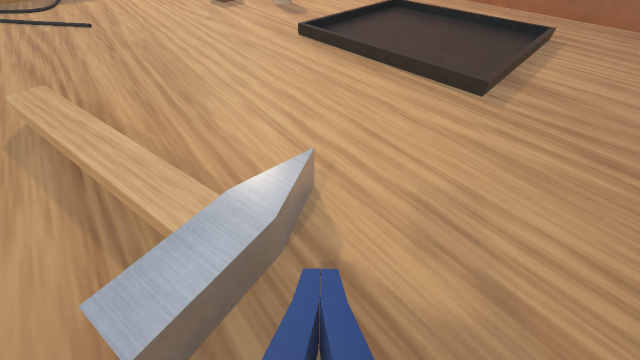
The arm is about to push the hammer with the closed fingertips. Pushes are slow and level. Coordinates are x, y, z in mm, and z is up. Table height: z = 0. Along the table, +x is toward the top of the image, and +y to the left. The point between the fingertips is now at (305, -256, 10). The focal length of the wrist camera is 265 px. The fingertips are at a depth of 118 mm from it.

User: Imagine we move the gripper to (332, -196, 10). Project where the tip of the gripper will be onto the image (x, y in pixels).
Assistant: (204, 237)

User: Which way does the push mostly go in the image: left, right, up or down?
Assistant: left

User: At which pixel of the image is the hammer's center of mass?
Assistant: (207, 234)

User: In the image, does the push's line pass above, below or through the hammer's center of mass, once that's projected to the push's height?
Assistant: Through it

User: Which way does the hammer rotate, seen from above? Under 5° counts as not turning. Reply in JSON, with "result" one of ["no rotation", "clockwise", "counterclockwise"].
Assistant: {"result": "no rotation"}
